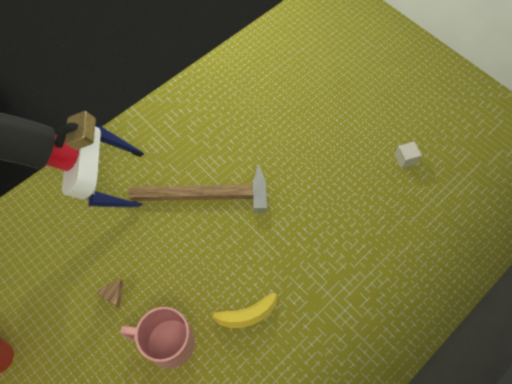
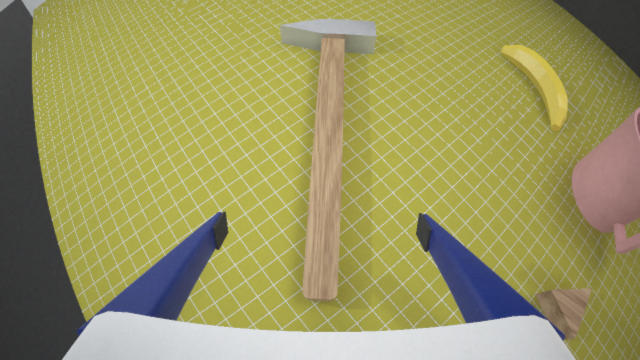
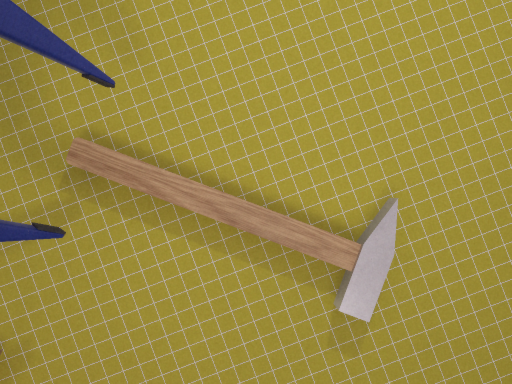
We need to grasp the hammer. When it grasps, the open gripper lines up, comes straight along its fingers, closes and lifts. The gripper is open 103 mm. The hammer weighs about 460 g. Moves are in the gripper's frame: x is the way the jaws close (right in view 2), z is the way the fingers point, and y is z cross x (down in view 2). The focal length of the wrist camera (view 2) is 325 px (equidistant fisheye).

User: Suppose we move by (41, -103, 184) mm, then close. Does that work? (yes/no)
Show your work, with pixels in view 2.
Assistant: Open fingertips: (312, 46) and (412, 50)
Their height above the table: 14 mm
Way in: clear.
The fingers overlap it by 14 mm from their tips.
Width at the pads: 23 mm
Once gripped, the pads press on it head-on.
Weight: about 460 g
Center of mass: (335, 47)
The pads can hold that.
Answer: yes
